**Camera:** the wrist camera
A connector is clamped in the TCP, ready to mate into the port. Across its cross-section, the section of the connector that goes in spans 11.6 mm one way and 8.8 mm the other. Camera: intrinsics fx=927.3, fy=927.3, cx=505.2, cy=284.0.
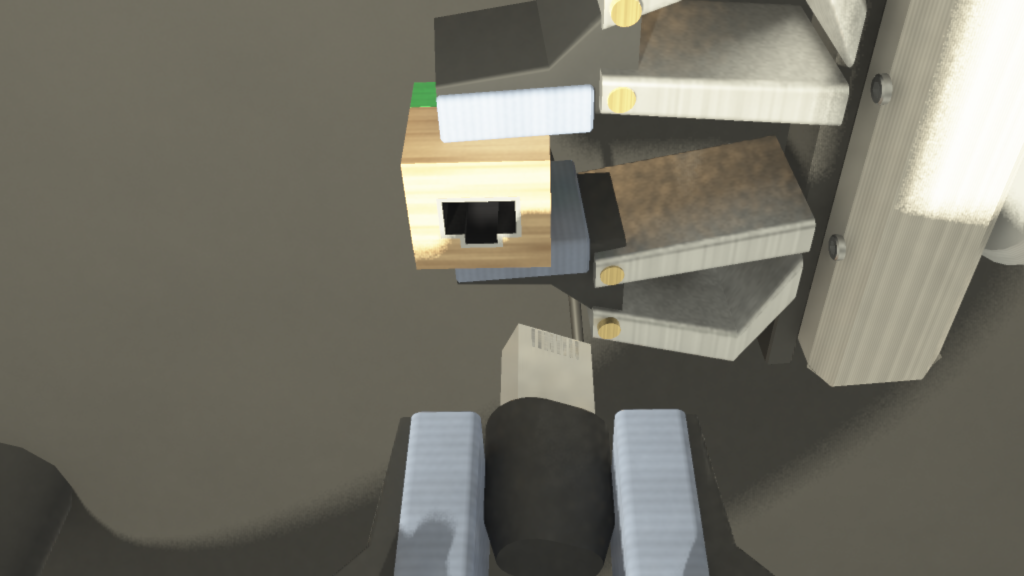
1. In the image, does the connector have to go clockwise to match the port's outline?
No.

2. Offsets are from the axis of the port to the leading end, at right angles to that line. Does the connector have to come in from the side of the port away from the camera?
Yes

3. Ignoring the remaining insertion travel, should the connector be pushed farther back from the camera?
No.

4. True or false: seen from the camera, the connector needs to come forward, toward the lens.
True

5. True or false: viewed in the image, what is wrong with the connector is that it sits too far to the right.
True

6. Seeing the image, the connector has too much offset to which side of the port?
The right

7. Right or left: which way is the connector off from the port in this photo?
It's off to the right.
